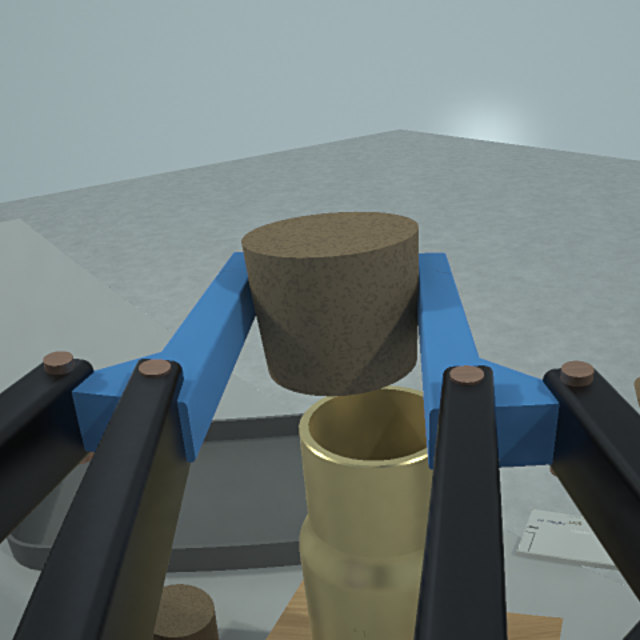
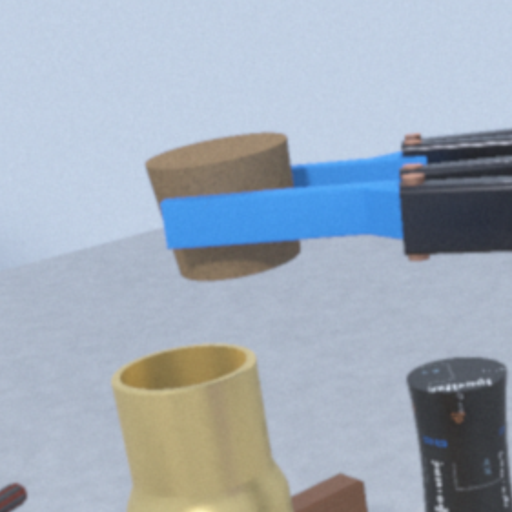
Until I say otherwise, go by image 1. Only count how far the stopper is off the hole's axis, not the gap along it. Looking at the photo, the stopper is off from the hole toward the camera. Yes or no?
Yes

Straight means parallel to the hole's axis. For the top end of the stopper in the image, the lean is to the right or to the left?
left

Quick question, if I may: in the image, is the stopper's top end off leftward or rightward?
It is off 2° leftward.

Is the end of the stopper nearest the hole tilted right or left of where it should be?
right

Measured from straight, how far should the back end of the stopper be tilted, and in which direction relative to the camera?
3°, toward the camera

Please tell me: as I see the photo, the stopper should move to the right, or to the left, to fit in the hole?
To the right

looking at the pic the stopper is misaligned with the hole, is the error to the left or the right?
to the left

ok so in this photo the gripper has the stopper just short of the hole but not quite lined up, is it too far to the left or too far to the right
too far to the left
